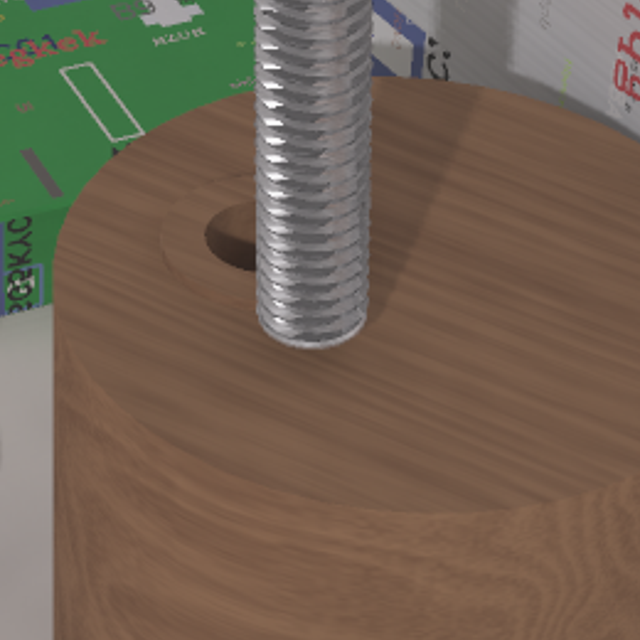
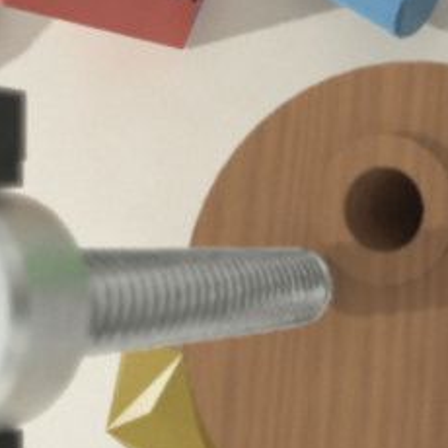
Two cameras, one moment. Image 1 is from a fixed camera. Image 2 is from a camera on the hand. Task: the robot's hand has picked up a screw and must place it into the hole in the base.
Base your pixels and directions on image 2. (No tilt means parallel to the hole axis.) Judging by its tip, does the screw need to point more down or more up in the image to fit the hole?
up
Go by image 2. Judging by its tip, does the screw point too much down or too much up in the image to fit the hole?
down
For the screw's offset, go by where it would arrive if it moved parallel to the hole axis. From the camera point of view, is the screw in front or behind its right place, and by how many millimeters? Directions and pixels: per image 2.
Behind, 14.3 mm
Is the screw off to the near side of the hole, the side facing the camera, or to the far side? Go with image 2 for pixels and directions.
far
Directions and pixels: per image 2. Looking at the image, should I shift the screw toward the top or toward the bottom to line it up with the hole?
Shift it toward the top of the image.
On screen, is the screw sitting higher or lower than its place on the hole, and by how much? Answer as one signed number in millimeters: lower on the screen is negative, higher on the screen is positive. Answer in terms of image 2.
-10.2 mm
